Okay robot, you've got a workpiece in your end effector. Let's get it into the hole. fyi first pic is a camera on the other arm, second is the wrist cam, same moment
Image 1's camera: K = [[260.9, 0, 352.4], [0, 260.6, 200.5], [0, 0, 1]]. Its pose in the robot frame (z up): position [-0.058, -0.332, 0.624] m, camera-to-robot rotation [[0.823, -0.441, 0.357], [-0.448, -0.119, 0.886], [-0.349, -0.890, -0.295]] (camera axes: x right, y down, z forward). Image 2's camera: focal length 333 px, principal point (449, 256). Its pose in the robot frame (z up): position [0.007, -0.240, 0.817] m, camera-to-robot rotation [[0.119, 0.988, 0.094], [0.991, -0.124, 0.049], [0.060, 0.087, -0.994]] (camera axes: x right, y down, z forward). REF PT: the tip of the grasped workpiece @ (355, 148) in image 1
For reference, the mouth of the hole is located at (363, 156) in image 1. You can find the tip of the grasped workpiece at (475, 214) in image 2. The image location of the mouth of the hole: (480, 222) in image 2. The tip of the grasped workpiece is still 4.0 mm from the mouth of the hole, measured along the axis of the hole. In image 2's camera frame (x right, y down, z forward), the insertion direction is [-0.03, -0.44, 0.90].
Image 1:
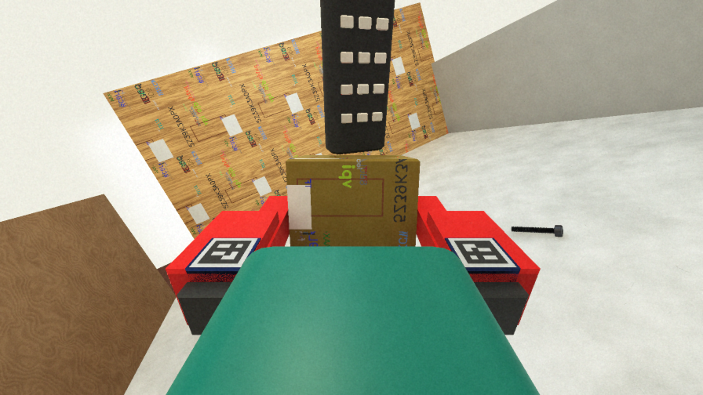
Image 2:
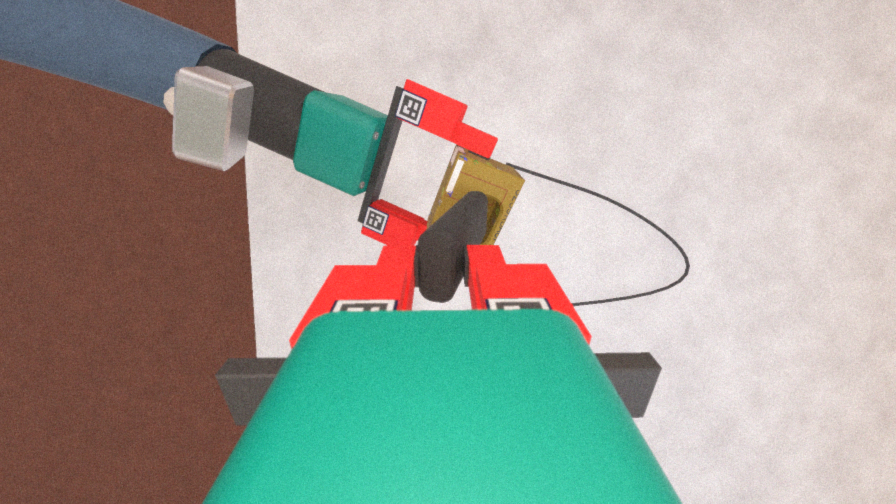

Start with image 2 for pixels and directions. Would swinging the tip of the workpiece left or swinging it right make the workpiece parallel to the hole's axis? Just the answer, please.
Left
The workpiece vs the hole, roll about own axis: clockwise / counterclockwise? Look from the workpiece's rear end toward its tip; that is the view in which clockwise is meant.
Counterclockwise
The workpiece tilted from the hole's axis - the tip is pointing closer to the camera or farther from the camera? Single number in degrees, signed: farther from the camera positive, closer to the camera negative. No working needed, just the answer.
10
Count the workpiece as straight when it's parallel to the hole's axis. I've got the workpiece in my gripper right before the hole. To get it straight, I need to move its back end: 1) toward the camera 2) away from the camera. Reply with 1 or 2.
2
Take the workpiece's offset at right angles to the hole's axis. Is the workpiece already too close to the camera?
Yes
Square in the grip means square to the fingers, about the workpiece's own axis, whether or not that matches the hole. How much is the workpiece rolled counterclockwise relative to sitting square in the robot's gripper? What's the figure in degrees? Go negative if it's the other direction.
-1
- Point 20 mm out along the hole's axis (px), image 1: (364, 117)
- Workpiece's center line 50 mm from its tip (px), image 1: (357, 33)
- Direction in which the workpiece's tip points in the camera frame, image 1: [-0.01, 0.88, 0.48]
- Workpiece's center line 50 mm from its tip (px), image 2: (458, 238)
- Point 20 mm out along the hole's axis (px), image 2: (484, 234)
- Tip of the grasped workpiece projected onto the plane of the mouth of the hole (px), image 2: (474, 212)
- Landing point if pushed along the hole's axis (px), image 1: (355, 156)
